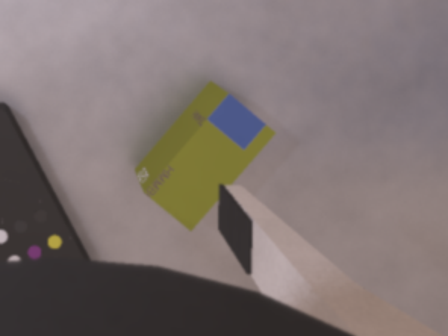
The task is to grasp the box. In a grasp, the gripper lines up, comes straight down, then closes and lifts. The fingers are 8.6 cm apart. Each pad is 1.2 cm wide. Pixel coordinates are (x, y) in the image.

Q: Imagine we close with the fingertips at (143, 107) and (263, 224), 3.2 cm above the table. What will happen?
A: It's held firmly, and lifts cleanly.
